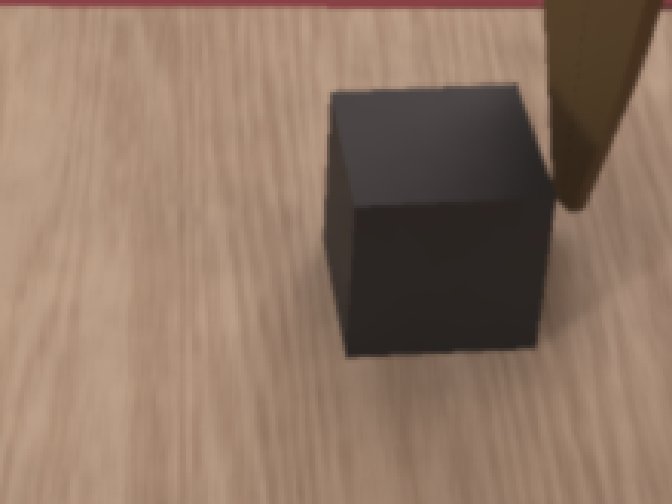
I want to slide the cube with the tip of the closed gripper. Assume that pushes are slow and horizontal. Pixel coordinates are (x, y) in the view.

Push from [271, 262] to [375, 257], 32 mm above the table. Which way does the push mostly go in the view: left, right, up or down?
right

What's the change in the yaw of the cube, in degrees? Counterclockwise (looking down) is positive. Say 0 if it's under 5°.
11
